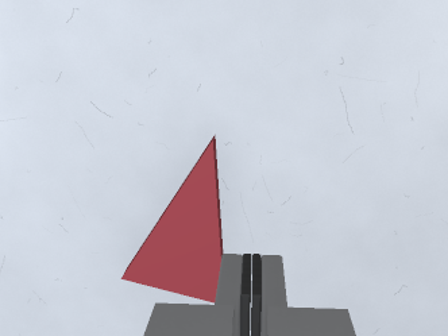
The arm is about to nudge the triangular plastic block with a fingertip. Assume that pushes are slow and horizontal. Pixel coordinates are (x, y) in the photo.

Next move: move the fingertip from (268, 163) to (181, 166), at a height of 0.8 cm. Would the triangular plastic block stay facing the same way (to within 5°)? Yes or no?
No
